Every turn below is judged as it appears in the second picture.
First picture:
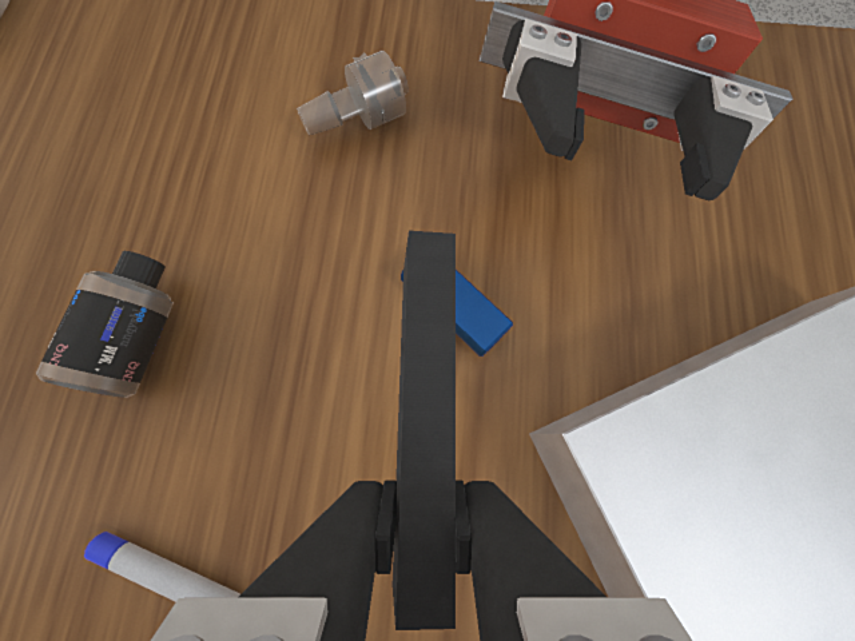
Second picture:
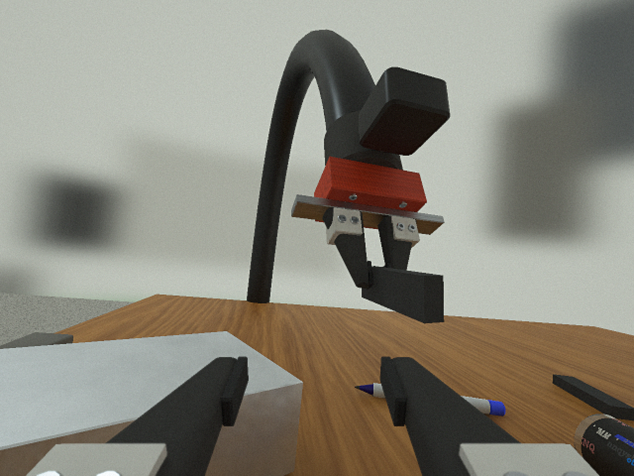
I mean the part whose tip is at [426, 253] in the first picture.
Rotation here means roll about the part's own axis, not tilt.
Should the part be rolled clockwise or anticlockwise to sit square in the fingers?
clockwise
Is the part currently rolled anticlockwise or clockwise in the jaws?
anticlockwise
